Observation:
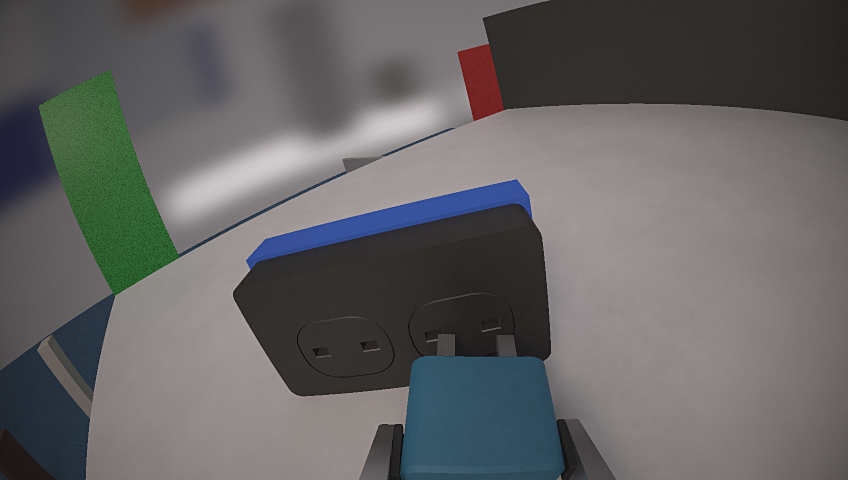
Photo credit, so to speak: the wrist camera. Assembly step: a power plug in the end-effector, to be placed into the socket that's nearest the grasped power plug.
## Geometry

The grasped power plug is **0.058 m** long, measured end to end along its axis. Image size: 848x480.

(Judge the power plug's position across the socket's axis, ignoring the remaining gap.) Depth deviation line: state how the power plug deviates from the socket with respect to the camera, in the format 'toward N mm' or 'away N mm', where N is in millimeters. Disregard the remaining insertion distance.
away 1.4 mm
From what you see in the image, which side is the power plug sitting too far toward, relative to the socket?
The right
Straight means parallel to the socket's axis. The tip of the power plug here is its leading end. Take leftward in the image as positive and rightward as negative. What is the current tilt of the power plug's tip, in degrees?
-2.8°
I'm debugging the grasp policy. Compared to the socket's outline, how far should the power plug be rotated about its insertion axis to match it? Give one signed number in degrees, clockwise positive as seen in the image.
-14.1°
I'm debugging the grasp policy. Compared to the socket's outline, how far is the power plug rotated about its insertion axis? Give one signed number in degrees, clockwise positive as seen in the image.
14.1°
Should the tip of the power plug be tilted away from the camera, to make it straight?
Yes
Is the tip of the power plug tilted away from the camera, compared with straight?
No
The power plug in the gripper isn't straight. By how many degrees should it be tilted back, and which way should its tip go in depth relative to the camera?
5.6°, tip away from the camera
